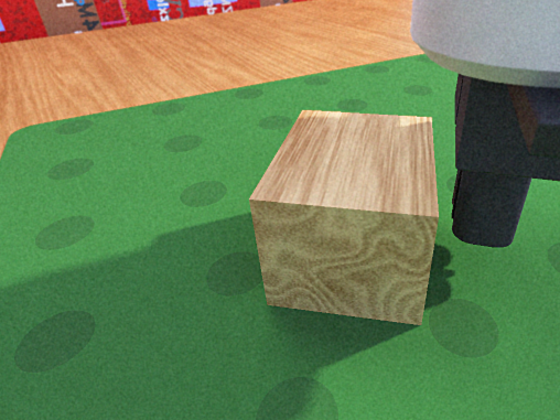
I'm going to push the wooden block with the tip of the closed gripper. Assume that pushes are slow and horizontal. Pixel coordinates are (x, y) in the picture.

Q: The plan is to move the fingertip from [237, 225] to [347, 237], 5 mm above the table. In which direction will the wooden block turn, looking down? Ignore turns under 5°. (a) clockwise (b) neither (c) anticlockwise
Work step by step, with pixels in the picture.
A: In the picture, it goes mostly right.
The center of mass is at [354, 204]. Projected to the push's height, it's at [354, 239].
The push's line passes through the center of mass.
Pushing right, through the center of mass, slides it with almost no turn.
Answer: b
